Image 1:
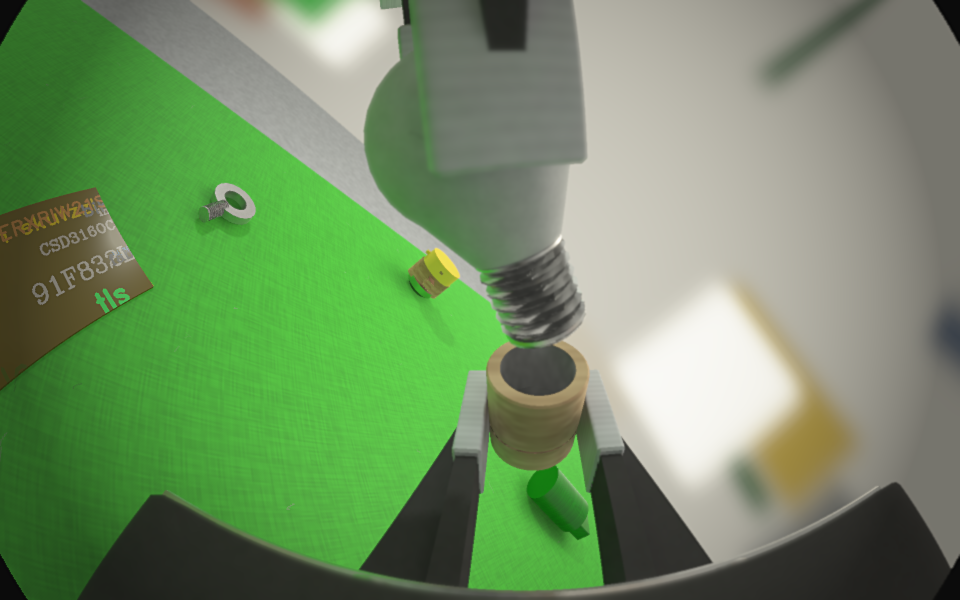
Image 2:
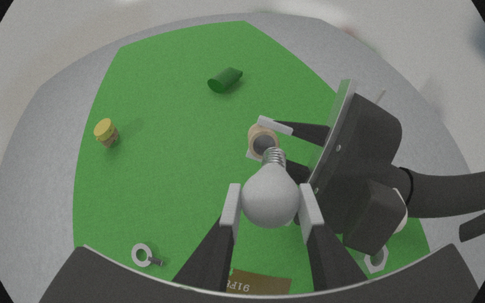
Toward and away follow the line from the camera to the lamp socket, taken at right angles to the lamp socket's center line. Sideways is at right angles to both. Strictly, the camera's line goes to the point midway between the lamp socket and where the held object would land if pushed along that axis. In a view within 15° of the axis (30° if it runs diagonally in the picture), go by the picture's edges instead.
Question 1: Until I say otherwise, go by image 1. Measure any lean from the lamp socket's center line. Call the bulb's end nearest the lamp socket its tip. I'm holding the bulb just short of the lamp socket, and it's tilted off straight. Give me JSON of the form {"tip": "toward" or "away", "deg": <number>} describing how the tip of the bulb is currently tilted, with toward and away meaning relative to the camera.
{"tip": "toward", "deg": 4}

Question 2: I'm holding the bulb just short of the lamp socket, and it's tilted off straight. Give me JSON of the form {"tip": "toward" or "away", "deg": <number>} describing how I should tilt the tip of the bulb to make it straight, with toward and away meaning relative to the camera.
{"tip": "away", "deg": 4}

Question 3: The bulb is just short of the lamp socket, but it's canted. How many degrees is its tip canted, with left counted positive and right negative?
-21°

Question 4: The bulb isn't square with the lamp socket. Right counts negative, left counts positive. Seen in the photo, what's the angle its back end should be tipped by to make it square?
-21°

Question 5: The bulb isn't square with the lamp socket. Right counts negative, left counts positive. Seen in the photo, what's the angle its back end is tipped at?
21°

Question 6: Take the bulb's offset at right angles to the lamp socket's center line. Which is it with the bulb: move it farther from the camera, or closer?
Move it farther from the camera, 5 mm.

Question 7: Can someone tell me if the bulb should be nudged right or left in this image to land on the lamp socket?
It should be nudged left.

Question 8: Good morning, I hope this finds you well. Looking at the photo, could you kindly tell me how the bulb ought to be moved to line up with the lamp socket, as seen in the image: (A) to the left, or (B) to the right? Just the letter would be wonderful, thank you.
A
